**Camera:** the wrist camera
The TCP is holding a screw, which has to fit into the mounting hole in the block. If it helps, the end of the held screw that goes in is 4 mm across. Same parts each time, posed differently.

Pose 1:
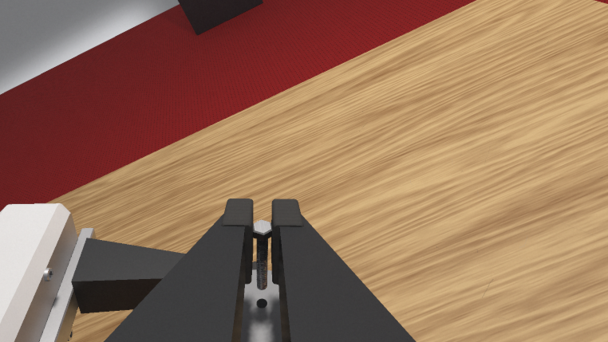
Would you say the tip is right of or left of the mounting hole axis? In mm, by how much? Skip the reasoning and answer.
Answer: 0.0 mm

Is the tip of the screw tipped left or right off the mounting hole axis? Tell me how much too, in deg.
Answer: 0.1° right
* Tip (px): (262, 286)
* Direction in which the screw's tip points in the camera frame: [-0.01, 0.83, 0.56]

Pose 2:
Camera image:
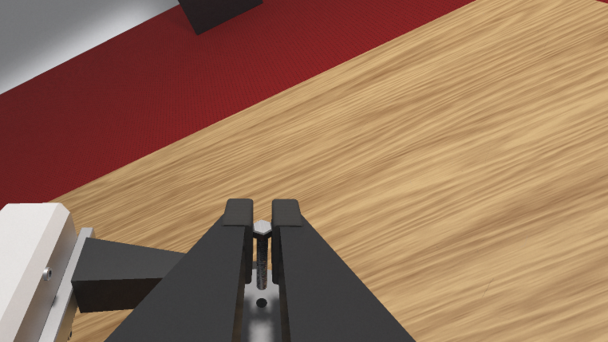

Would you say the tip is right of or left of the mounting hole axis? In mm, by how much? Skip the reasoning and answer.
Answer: 0.0 mm

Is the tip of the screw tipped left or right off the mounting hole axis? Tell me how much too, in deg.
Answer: 0.0°
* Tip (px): (261, 286)
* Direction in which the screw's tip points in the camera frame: [-0.02, 0.83, 0.56]
